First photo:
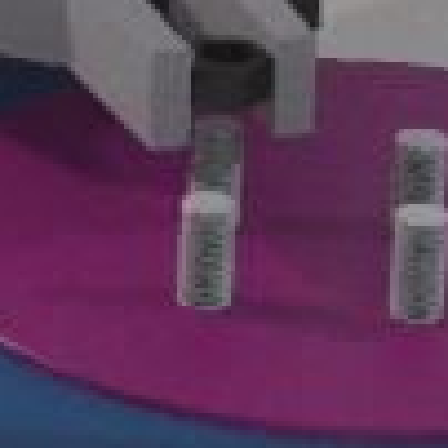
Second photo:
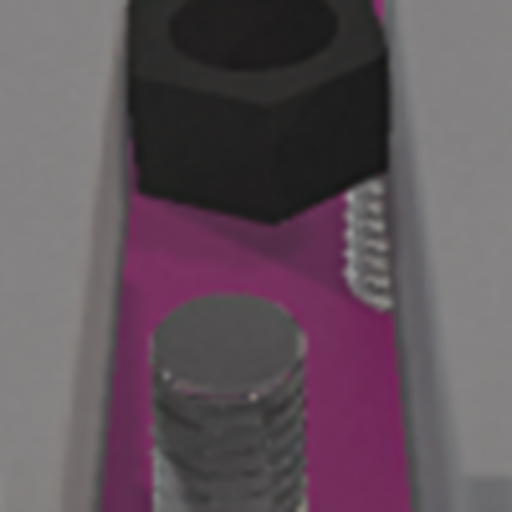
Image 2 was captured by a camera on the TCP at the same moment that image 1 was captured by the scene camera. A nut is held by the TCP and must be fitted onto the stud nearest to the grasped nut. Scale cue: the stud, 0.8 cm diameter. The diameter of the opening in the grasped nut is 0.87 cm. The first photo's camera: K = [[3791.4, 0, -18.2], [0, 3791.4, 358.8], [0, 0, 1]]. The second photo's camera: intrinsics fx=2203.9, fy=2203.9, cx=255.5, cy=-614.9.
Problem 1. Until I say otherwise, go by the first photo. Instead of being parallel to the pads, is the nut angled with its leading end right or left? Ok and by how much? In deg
2 deg left
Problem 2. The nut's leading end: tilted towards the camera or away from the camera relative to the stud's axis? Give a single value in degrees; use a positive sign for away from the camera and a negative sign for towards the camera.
0
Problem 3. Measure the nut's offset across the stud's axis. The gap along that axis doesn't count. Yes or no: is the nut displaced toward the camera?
Yes
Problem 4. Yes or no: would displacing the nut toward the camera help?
No
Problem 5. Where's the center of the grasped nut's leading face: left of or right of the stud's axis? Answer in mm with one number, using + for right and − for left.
0
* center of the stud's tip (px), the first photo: (217, 125)
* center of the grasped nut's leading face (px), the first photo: (222, 95)
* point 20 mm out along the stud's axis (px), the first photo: (223, 1)
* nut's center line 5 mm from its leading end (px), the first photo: (224, 64)
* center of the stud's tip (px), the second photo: (227, 339)
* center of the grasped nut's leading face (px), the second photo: (257, 145)
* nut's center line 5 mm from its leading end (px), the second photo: (254, 57)
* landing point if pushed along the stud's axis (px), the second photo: (259, 269)
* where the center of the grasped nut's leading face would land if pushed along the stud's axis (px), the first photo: (220, 140)
